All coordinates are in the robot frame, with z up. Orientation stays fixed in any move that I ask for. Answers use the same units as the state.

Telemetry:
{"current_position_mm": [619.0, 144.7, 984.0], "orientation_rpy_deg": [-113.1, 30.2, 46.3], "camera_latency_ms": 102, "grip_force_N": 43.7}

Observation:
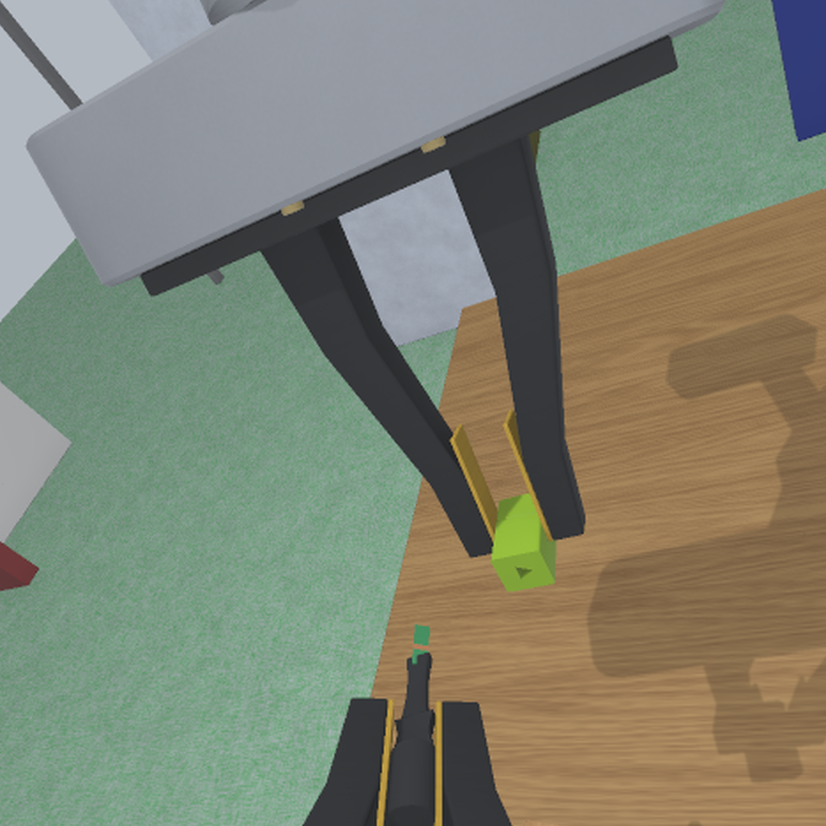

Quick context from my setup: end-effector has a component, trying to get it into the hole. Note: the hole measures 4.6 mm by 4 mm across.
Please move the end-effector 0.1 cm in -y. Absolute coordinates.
[619.0, 143.7, 984.0]
